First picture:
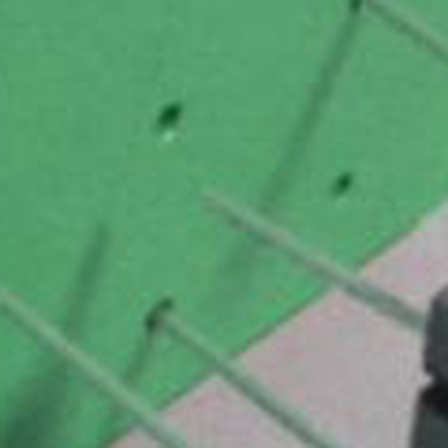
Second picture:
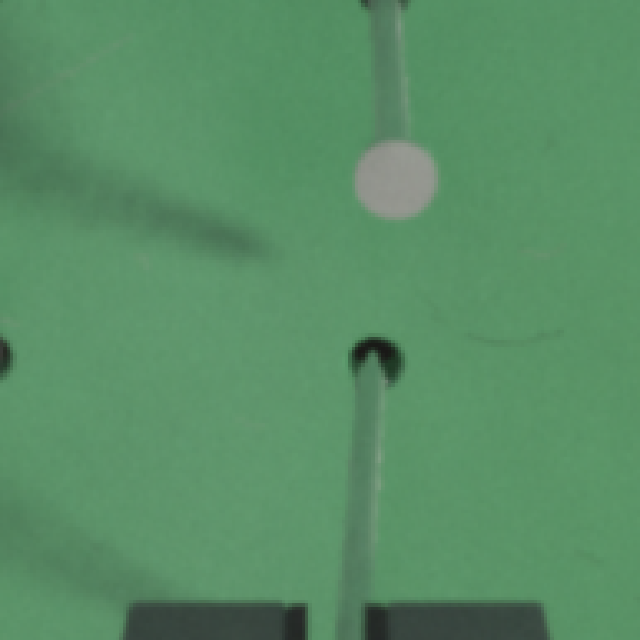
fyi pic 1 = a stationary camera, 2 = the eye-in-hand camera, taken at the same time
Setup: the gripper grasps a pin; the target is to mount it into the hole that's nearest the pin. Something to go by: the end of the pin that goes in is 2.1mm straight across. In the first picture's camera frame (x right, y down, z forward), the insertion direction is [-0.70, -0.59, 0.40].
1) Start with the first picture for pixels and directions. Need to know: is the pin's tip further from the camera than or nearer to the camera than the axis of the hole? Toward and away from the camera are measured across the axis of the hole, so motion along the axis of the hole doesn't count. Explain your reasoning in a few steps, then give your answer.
The first picture: tip at (190,187), hole at (168,122)
The second picture: tip at (372,353), hole at (374,362)
Let g be the gap along the axis, d the offset away from the first picture's camera, and s the offset downward in the first picture
s ≈ 3.9 mm
In the first picture it looks 5.5 mm out along the axis: 0.86 g + 0.5 d = 5.5
In the second picture it looks -0.1 mm across the axis (right is positive): -0.83 d - 0.55 s = -0.1
Solving: g = 7.8 mm, d = -2.5 mm
Answer: nearer
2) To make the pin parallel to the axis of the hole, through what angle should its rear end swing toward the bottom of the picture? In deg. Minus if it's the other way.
6
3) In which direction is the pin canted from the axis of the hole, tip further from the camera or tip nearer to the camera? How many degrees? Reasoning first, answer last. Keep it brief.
If it were straight, the pin would be seen about 61° from end-on
It's seen about 70° from end-on
Its rear end leans 70 - 61 = 9° further from the camera, so its tip points nearer to the camera
Answer: nearer, 9°
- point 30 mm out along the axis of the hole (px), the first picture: (384,284)
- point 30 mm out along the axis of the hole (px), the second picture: (382,585)
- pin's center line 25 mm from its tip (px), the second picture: (354,603)
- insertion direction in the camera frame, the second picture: [0.00, -0.26, 0.97]
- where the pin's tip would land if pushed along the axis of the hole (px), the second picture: (370,305)
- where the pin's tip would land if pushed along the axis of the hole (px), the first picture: (135,146)
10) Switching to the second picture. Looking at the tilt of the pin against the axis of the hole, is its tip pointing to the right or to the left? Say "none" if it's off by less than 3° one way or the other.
right
